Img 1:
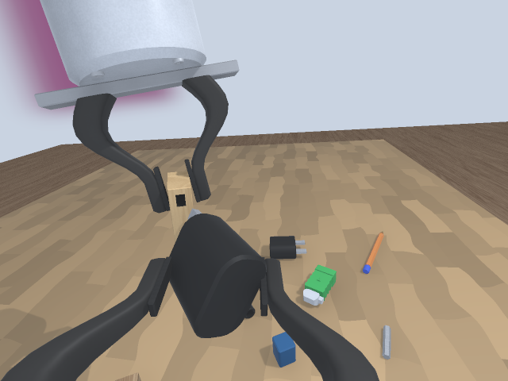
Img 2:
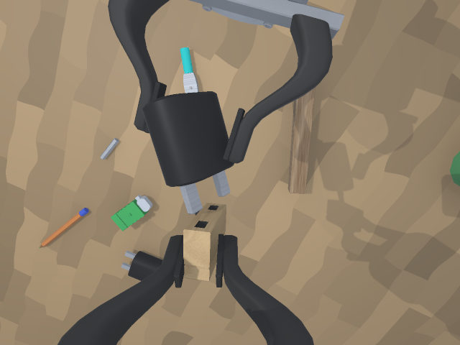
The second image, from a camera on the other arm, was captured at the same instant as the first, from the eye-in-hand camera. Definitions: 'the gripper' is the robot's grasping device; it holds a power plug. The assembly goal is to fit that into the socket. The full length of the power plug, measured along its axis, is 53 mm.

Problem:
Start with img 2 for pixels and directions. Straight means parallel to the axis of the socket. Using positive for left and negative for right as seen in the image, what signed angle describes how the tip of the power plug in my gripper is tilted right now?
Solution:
-17.1°
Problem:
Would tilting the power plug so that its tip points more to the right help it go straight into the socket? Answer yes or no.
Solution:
no
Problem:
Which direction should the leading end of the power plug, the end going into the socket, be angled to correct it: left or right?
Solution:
left
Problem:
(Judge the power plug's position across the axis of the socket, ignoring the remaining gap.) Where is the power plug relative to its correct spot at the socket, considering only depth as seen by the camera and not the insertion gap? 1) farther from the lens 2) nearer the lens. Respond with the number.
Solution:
1
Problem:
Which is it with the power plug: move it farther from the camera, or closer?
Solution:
Move it closer to the camera, 5.9 mm.
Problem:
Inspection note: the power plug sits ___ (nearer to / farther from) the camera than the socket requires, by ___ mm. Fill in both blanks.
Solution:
Farther from, 5.9 mm
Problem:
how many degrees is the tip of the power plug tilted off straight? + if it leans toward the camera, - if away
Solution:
+3.0°
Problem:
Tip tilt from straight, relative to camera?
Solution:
3.0° toward the camera.
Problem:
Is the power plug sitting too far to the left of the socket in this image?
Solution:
No
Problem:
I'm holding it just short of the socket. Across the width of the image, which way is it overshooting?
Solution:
To the right.
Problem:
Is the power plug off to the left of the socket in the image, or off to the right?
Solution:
It's off to the right.
